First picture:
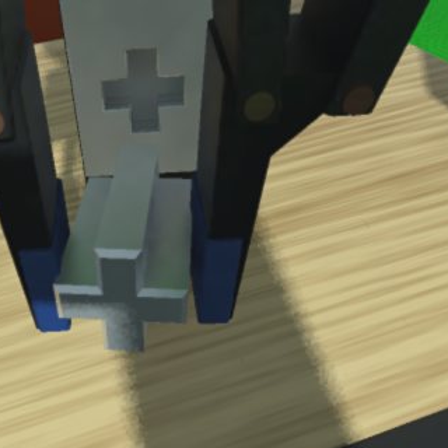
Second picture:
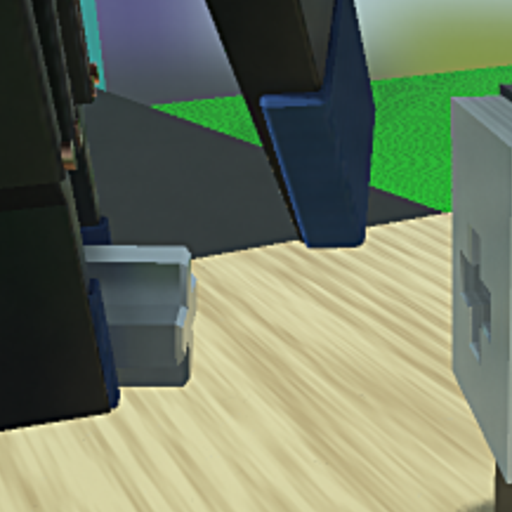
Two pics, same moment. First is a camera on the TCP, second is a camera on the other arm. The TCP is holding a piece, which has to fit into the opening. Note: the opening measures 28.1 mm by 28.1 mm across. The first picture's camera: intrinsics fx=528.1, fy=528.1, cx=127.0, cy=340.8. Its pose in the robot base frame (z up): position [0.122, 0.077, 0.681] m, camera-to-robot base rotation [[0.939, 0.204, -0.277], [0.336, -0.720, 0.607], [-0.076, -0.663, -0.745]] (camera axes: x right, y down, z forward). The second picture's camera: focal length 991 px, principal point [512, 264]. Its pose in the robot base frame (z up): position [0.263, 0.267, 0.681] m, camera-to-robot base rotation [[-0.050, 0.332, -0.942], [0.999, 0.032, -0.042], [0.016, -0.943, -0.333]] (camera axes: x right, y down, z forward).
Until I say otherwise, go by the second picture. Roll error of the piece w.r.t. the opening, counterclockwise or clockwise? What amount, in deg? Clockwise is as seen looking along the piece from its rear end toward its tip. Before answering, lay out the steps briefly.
Across its tip, its midline runs from [188, 260] to [192, 371]
Matched to the opening, that would run from [189, 259] to [191, 372]
So it's rolled about 2° clockwise
Final answer: clockwise, 2 degrees
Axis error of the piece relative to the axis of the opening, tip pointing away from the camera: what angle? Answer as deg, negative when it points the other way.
-3
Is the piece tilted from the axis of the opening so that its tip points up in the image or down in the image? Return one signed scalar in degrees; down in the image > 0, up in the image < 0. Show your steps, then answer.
Tip at [190, 317]
10 mm back along its center line: [139, 316]
If it were straight, that would be at [138, 321]
The difference has a component of 4.5 px up in the image
At about 4.93 px/mm, that's 4.5 / 4.93 = 0.9 mm
Its rear end leans asin(0.9 / 10) = 5° that way, so its tip points down in the image
Final answer: 5
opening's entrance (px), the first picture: [143, 93]
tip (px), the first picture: [141, 191]
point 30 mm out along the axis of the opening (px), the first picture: [142, 136]
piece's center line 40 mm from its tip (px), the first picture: [124, 285]
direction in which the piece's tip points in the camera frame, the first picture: [0.11, -0.70, 0.70]
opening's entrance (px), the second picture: [474, 293]
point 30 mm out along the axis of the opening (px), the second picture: [337, 305]
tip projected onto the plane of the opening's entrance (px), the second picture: [474, 293]
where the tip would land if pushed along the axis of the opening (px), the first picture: [143, 93]
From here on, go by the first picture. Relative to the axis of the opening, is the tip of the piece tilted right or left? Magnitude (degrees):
right, 5 degrees
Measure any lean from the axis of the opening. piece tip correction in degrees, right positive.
-5
